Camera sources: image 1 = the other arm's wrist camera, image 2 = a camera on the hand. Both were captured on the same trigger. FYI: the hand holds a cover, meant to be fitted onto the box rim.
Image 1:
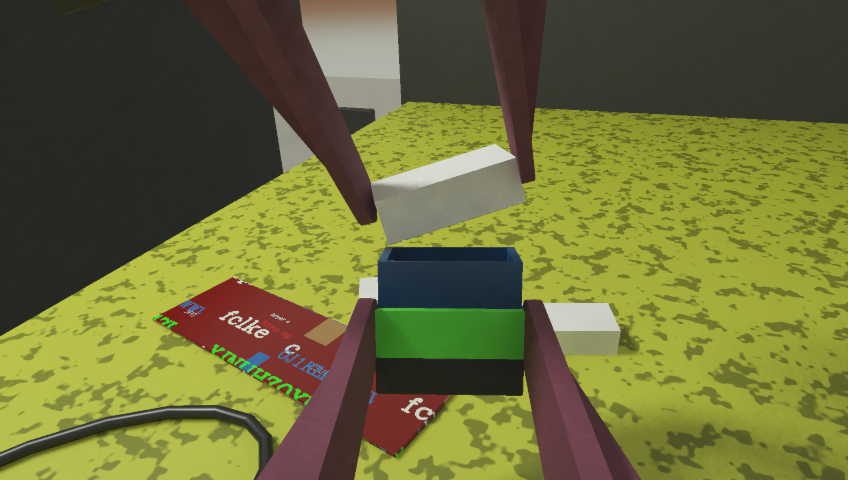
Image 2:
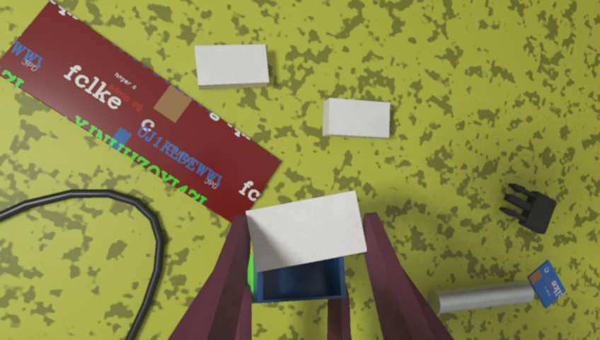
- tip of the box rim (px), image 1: (449, 254)
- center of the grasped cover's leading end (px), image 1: (450, 212)
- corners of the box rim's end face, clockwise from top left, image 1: (385, 246), (514, 247), (523, 262), (377, 261)
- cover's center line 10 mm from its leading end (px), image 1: (442, 184)
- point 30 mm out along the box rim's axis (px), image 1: (450, 150)
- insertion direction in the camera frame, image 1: [0.00, 0.98, 0.20]
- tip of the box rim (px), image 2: (302, 276)
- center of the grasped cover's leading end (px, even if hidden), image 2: (306, 228)
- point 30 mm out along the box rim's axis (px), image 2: (322, 275)
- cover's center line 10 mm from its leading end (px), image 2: (306, 230)
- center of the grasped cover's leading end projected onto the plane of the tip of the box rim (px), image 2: (300, 231)
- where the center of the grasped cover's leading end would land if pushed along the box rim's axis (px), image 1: (450, 240)
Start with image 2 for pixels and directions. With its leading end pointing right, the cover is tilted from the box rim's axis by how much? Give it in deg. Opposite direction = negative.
14
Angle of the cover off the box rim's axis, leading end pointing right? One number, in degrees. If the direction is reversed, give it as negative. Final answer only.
14
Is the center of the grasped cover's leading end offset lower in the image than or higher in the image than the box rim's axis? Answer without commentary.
higher
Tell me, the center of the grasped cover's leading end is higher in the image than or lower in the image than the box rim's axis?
higher
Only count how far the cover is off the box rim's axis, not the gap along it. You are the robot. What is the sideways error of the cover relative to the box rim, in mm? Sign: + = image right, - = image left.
-1 mm
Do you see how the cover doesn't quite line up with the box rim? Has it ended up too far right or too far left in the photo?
It's ended up too far left.
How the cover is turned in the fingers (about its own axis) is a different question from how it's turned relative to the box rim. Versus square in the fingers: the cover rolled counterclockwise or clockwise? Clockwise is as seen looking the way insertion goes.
counterclockwise
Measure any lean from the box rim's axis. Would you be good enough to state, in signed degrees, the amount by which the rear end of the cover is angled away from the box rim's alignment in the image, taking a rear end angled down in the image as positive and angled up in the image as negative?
+12°
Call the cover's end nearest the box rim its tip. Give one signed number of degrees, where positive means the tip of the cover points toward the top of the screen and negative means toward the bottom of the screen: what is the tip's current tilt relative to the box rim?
12
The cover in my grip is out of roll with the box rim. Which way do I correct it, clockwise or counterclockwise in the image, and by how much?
Clockwise, by 9°.
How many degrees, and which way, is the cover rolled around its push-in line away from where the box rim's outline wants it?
9° counterclockwise.
